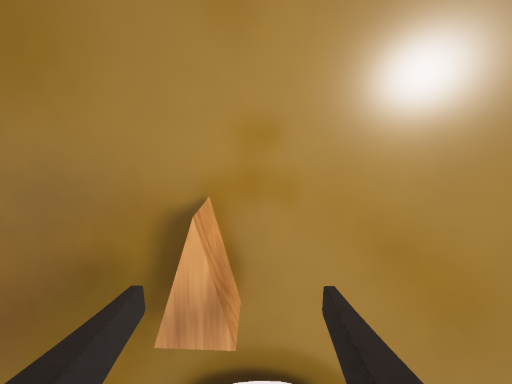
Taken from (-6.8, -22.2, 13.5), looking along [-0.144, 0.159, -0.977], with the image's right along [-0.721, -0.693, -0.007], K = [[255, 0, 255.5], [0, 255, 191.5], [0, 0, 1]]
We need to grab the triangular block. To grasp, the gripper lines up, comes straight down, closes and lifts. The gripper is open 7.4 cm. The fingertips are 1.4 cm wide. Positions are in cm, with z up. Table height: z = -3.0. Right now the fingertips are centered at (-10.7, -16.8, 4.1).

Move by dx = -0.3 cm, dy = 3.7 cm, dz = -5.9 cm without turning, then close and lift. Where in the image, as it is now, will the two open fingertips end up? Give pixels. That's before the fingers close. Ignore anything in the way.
(152, 281) and (263, 281)

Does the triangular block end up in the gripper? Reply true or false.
true
